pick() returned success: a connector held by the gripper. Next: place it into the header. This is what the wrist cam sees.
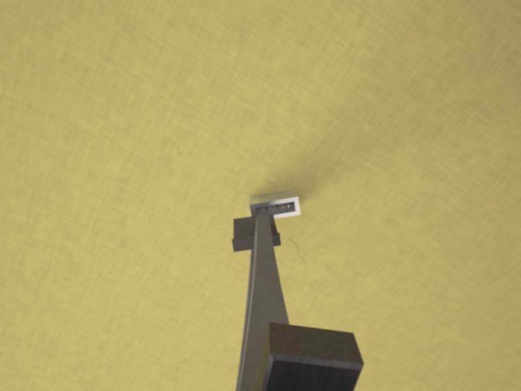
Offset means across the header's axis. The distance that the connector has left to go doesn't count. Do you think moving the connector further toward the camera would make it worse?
No

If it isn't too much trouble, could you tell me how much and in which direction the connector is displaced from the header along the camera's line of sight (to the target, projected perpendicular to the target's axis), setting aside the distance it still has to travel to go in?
4.8 mm away from the camera

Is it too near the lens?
No

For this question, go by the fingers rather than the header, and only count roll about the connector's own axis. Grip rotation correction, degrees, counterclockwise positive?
-16°

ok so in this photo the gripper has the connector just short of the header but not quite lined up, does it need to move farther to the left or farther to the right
farther to the right

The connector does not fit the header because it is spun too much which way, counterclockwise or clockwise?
clockwise

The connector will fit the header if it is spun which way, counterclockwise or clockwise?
counterclockwise
